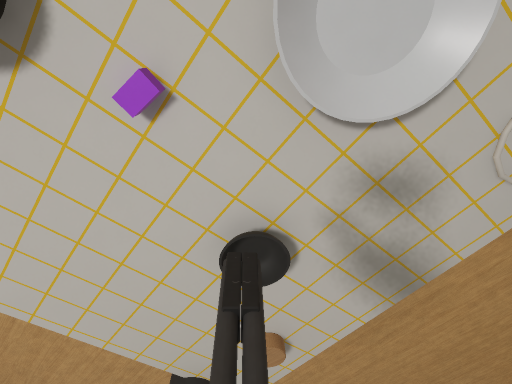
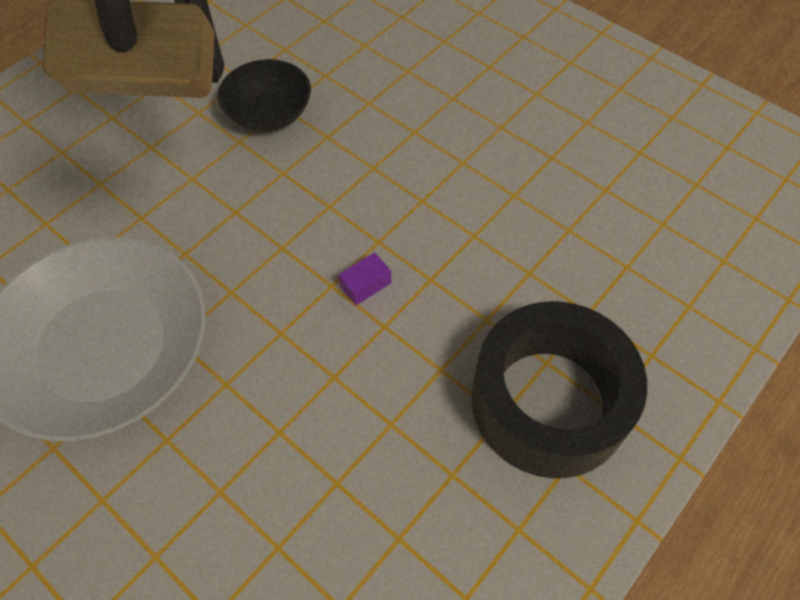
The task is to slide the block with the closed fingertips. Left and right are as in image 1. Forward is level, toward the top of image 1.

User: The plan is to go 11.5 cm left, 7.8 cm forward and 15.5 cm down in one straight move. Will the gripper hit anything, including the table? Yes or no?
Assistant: No
